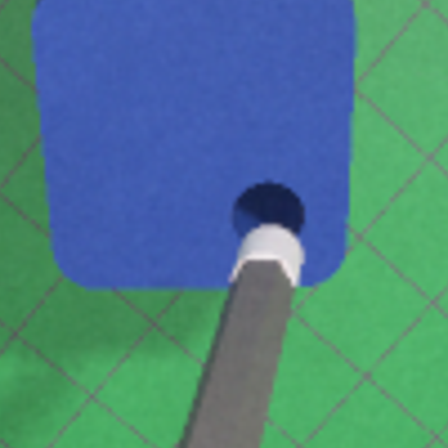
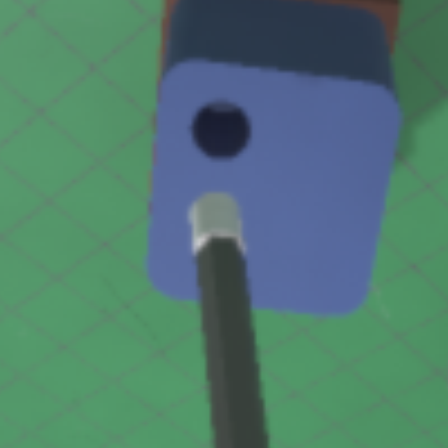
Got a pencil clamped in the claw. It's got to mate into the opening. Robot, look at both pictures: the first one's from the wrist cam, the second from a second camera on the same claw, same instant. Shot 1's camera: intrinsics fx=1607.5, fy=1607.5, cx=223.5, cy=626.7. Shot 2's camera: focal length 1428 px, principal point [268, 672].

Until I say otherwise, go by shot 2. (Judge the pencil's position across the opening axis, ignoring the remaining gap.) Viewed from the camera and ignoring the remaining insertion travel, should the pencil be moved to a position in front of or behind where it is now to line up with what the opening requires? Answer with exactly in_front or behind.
in_front

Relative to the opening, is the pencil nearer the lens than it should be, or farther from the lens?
Farther

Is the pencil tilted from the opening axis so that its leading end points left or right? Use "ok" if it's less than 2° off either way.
Left

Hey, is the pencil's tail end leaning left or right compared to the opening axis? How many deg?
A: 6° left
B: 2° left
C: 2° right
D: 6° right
D

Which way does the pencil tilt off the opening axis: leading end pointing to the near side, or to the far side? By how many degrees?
10° to the near side

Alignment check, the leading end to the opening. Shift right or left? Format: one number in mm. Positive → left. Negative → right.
-0.2
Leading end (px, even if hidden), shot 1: [271, 254]
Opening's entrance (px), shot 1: [268, 216]
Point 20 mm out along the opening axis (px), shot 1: [271, 290]
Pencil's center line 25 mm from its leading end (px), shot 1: [251, 326]
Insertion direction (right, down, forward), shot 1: [0.00, -0.67, 0.74]
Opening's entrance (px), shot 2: [221, 130]
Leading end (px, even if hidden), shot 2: [214, 209]
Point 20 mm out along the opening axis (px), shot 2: [218, 178]
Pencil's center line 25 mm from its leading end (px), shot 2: [225, 306]
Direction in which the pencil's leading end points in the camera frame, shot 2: [-0.09, -0.80, 0.59]
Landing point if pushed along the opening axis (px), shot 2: [217, 160]
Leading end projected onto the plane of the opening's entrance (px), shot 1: [268, 181]

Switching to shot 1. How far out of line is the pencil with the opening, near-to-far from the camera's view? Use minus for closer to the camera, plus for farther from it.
-5.3 mm
